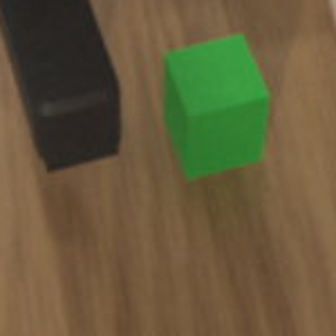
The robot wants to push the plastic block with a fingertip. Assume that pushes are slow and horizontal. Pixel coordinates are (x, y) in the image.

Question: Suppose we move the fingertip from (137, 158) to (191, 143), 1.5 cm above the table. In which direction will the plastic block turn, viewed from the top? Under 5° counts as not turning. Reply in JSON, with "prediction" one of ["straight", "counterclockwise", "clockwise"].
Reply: {"prediction": "counterclockwise"}
